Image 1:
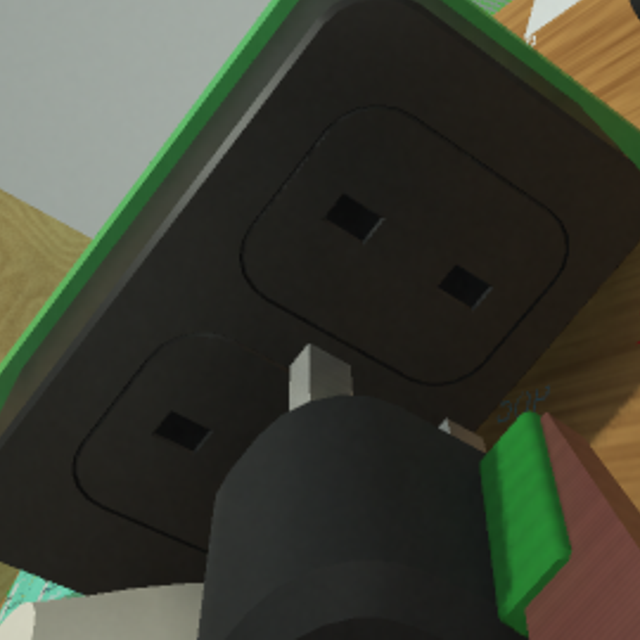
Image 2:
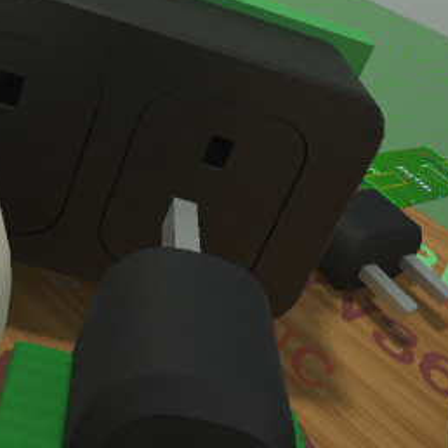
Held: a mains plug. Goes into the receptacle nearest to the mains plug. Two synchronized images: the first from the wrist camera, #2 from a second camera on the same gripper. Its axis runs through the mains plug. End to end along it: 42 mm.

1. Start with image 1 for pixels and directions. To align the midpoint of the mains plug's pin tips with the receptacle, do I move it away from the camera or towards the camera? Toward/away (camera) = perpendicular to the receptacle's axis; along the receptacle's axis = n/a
Towards
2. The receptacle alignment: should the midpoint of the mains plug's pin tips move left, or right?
Right
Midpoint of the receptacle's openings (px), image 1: [410, 254]
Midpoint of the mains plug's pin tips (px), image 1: [389, 401]
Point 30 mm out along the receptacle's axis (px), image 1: [440, 380]
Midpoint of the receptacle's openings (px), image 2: [199, 195]
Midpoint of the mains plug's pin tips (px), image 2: [158, 262]
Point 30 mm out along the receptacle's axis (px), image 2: [209, 302]
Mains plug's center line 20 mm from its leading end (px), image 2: [157, 359]
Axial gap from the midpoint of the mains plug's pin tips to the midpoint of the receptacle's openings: 24 mm
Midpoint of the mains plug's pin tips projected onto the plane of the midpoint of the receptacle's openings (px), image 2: [159, 183]
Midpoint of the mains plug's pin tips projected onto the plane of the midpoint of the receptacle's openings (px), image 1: [374, 298]
